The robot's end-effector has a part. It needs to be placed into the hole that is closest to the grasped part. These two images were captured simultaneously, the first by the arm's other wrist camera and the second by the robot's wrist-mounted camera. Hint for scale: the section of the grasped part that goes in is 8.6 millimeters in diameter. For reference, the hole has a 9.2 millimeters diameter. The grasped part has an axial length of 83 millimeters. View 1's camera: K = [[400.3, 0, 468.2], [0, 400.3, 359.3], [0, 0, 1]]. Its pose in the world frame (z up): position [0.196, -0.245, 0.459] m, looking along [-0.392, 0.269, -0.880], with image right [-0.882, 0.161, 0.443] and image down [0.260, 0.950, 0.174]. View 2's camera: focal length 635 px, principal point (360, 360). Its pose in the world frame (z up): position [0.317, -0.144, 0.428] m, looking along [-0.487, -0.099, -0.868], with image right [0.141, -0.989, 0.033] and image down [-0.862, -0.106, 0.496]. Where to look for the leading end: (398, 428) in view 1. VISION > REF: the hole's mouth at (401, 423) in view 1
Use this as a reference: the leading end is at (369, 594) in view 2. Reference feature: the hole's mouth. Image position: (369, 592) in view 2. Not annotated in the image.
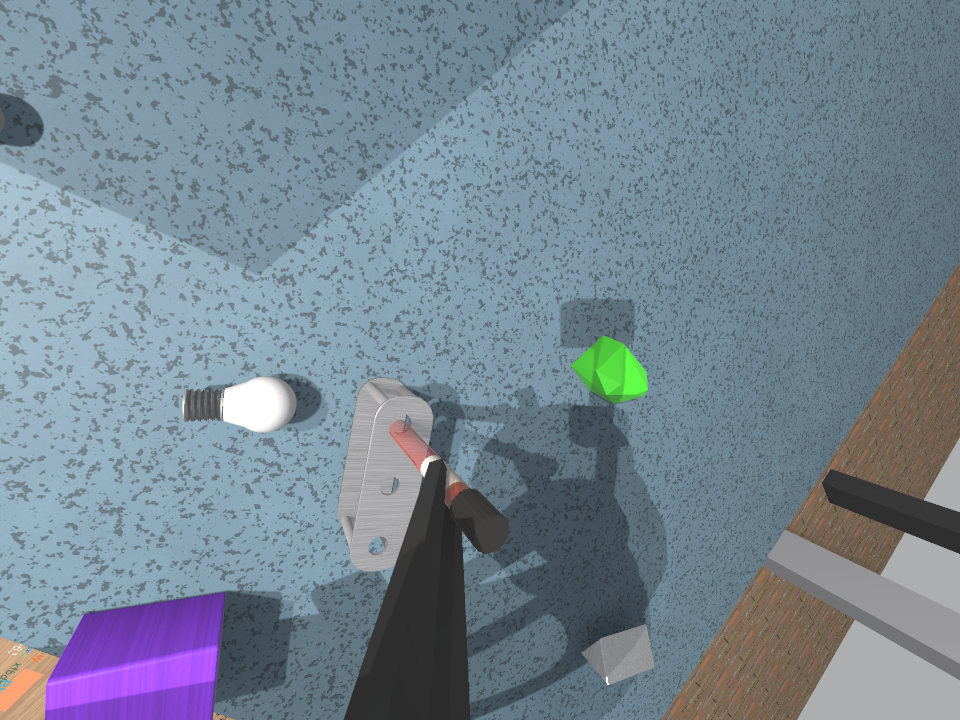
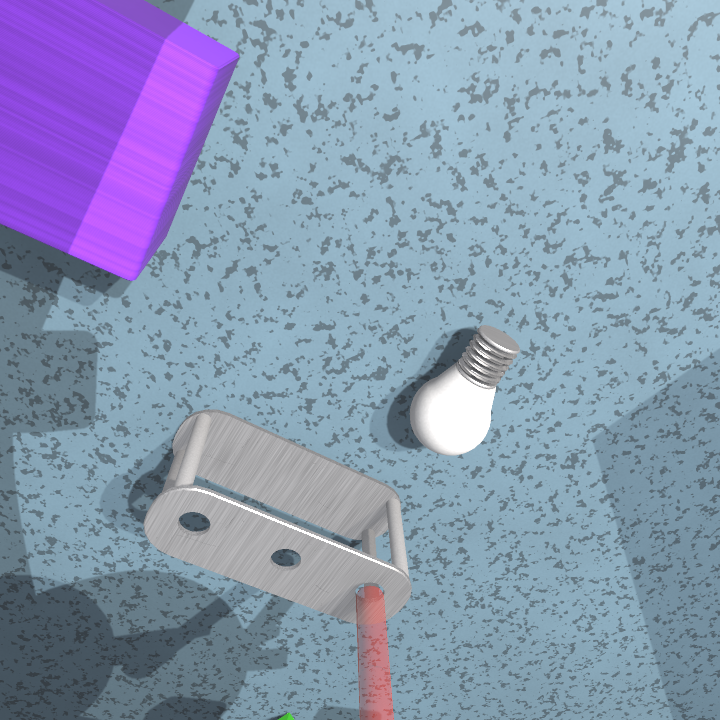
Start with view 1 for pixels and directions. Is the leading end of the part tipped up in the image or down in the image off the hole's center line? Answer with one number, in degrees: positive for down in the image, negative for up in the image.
0
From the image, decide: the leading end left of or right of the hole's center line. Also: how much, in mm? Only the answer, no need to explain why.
2 mm left
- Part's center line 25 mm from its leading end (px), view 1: (417, 449)
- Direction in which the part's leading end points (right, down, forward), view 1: [-0.44, -0.17, 0.88]
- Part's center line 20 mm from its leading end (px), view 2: (373, 653)
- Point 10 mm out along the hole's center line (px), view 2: (371, 620)
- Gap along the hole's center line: 3 mm
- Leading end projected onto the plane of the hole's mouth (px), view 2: (369, 587)
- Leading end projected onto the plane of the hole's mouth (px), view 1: (396, 426)
